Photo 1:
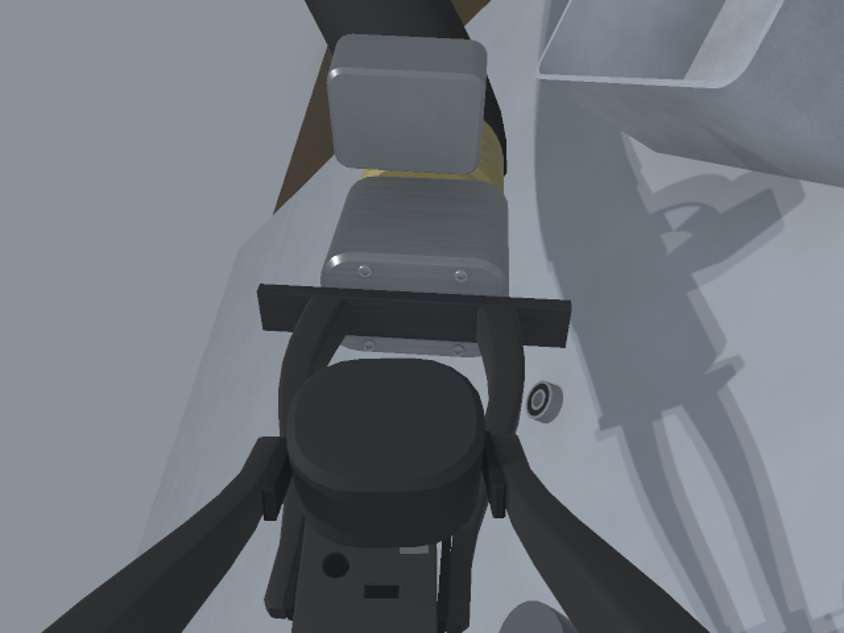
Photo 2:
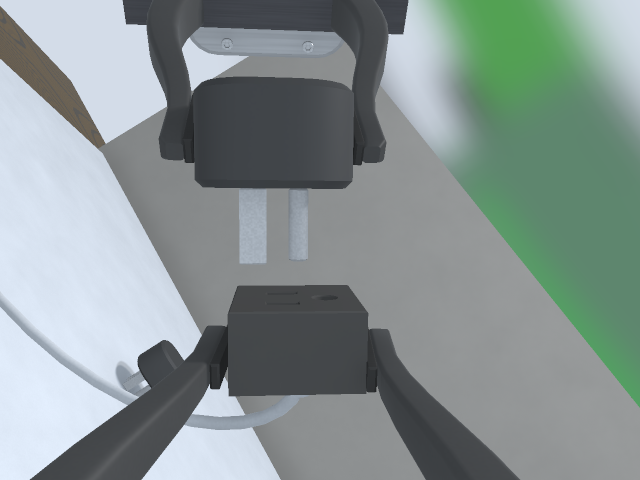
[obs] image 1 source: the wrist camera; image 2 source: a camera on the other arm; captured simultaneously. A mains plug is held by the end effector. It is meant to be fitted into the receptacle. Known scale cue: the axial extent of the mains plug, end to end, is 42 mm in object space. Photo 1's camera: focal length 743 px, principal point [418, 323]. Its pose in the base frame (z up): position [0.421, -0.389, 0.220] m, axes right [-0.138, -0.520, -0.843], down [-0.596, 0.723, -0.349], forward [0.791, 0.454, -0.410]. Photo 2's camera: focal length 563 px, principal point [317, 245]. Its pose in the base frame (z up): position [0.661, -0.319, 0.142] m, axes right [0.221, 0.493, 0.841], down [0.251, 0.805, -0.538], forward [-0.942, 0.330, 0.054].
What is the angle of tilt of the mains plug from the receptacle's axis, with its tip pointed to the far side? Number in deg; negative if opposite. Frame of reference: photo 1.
0
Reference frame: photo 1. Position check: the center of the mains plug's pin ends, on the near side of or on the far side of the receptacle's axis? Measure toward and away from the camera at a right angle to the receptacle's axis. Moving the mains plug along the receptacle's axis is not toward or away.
far side
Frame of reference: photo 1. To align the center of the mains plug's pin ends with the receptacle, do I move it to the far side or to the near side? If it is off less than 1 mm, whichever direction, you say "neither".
near side
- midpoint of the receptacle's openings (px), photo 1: [361, 564]
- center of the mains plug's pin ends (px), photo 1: [391, 525]
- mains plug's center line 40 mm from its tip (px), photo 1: [386, 418]
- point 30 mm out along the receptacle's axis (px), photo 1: [353, 495]
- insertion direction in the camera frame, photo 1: [0.00, 0.70, 0.71]
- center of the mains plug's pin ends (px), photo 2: [274, 260]
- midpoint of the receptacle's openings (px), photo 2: [301, 297]
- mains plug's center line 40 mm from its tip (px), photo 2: [274, 94]
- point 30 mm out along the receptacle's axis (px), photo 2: [302, 180]
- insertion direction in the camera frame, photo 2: [-0.01, 0.99, 0.11]
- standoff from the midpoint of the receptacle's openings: 10 mm
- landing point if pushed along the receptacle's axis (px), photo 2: [274, 301]
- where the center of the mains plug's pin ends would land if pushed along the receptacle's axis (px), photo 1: [392, 547]
